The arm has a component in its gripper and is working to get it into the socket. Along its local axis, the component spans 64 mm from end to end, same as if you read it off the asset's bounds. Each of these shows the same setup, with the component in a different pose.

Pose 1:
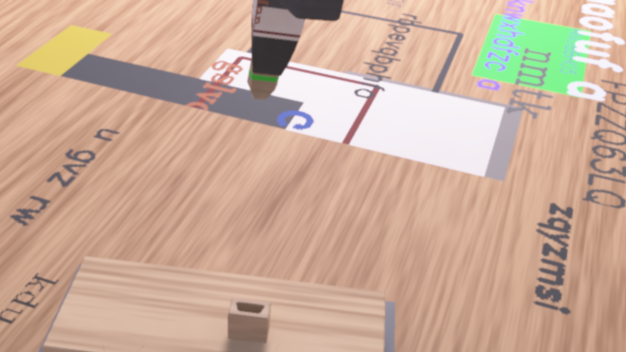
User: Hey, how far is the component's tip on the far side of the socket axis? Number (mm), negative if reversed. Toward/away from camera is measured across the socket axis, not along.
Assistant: 4.4

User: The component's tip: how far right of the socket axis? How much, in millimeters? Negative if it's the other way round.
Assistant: 0.4

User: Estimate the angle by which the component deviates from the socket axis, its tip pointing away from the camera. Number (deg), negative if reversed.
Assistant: 11

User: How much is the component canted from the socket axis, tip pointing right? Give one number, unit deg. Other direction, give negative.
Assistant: -8

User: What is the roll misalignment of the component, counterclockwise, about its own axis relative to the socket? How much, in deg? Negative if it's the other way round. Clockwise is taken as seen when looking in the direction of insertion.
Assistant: 10

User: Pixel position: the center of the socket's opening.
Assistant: [249, 307]

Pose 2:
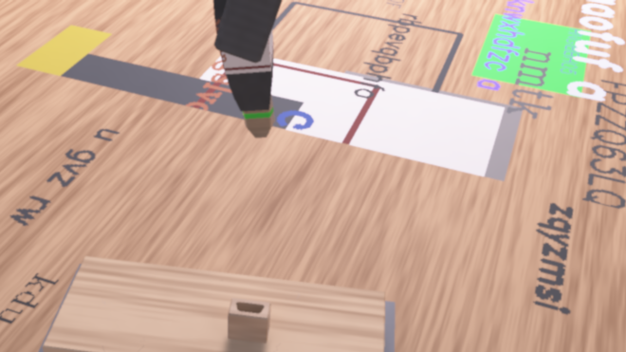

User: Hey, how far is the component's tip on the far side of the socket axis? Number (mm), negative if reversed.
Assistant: -1.0

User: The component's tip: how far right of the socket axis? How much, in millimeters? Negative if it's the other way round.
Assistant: 1.1

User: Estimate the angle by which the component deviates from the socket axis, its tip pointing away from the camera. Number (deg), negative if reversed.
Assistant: 5

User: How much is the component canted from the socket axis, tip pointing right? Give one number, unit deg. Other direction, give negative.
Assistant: 9

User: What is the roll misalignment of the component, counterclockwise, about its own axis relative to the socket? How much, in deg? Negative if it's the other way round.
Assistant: 4

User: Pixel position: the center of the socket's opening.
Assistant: [249, 307]
